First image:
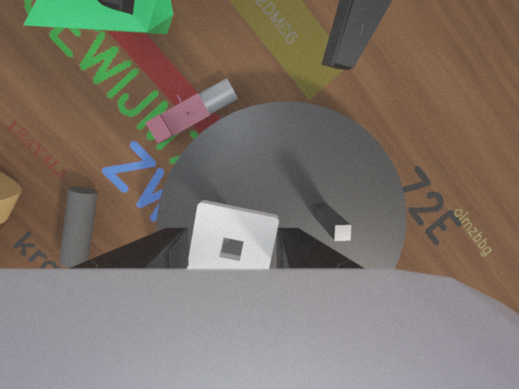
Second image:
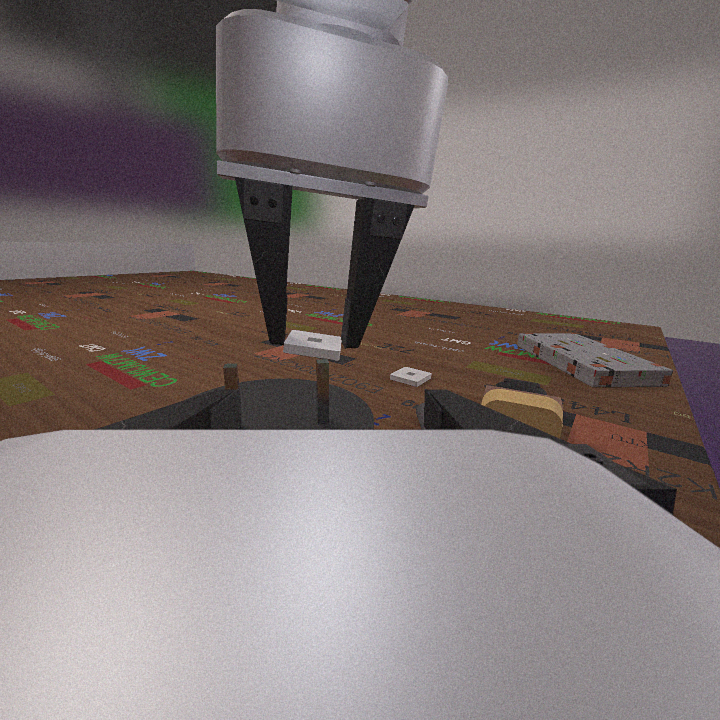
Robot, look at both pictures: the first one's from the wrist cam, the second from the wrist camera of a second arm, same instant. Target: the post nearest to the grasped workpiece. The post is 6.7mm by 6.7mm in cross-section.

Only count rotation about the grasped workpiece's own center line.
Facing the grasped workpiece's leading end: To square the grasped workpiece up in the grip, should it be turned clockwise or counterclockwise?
clockwise
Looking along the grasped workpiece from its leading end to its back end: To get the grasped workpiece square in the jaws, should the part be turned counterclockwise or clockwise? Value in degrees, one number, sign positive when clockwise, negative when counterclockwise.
11
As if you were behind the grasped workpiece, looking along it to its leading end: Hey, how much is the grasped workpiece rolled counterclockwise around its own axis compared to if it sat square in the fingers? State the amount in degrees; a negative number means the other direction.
-11
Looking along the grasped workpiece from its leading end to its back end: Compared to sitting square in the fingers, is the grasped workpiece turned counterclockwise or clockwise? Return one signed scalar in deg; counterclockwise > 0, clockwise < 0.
11
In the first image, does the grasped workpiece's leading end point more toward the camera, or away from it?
away
